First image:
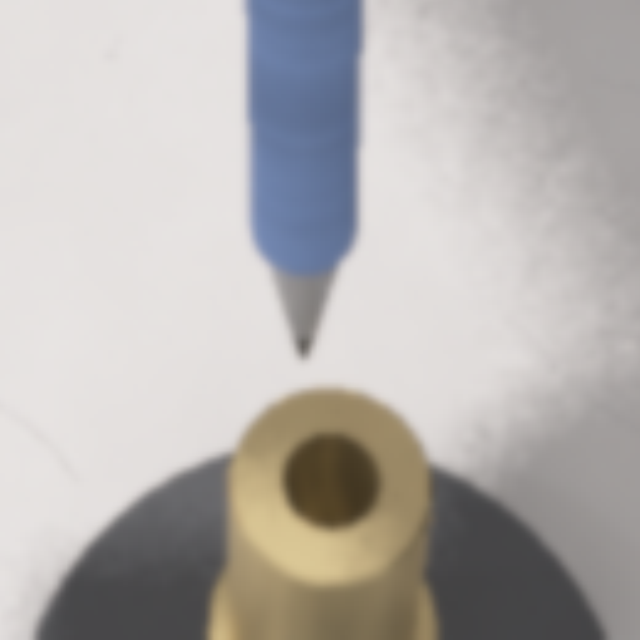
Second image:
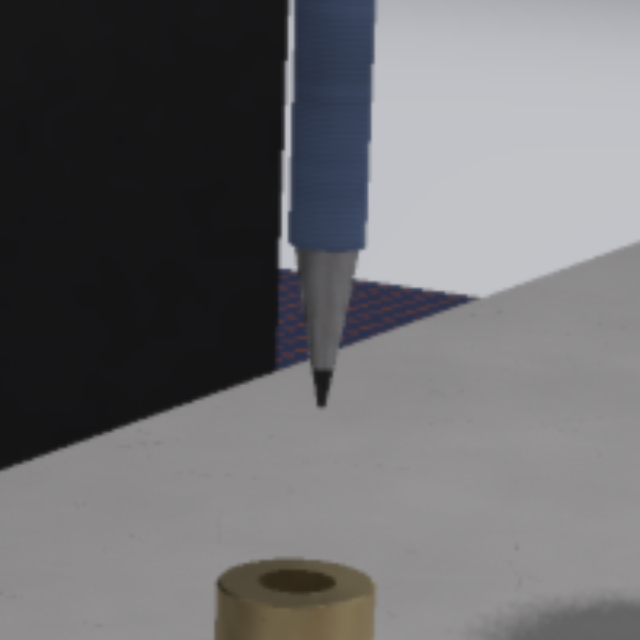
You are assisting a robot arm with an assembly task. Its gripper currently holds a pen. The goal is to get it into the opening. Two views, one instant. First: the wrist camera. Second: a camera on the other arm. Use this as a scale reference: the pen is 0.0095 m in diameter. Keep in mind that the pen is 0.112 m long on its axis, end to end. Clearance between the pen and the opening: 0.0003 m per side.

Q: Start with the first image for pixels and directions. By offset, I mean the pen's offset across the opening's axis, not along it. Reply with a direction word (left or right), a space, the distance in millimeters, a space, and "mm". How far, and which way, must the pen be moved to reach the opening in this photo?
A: right 3.2 mm

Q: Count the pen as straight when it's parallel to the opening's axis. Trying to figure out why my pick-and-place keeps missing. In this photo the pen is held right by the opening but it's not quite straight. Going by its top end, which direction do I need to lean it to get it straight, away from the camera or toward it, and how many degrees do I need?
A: Toward the camera, 2°

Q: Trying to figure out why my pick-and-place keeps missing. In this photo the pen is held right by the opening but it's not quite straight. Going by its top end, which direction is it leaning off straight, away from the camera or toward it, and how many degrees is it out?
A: Away from the camera, 2°

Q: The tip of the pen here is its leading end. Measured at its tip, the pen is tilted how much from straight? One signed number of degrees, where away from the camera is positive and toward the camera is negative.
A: -2°
